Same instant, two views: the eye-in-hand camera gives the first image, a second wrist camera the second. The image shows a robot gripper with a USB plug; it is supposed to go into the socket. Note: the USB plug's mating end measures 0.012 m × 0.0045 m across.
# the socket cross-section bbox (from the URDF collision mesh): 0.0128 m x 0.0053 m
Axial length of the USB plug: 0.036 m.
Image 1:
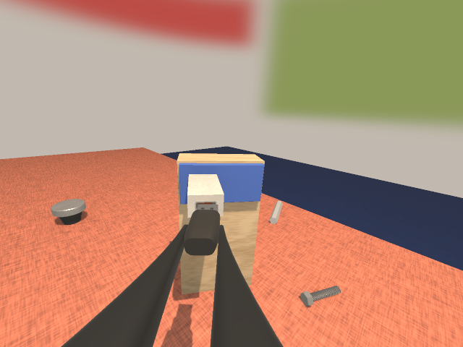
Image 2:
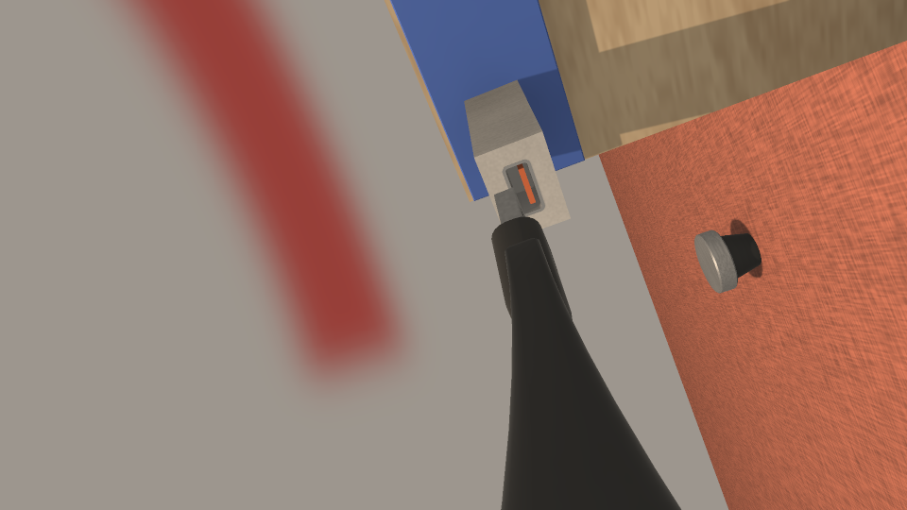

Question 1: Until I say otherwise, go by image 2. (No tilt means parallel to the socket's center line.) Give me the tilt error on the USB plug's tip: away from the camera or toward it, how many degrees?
Toward the camera, 10°

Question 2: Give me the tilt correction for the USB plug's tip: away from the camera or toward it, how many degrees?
Away from the camera, 10°

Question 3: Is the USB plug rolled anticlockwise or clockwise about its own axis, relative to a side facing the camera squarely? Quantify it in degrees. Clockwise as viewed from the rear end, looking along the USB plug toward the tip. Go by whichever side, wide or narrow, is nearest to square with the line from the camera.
6 degrees anticlockwise

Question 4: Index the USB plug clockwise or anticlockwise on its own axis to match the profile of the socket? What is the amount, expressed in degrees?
2 degrees clockwise

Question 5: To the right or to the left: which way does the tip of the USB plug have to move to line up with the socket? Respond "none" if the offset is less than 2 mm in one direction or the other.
Right

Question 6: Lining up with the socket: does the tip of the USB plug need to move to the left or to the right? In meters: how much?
0.0040 m right
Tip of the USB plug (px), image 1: (208, 207)
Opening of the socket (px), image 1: (205, 206)
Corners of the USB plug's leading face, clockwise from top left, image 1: (198, 203), (218, 204), (218, 210), (198, 210)
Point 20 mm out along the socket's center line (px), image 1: (208, 222)
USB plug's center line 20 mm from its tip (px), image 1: (204, 225)
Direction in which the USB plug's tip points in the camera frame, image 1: [-0.02, -0.29, 0.96]
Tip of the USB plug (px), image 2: (511, 210)
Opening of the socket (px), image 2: (524, 189)
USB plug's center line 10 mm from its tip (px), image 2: (519, 238)
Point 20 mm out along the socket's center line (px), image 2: (537, 230)
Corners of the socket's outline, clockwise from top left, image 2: (504, 169), (526, 161), (542, 207), (521, 215)
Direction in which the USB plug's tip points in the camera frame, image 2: [-0.09, -0.65, 0.75]
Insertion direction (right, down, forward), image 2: [-0.04, -0.52, 0.85]
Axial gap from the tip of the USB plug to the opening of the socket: 0.0095 m
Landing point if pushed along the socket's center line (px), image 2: (507, 192)
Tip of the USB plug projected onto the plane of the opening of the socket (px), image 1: (207, 200)
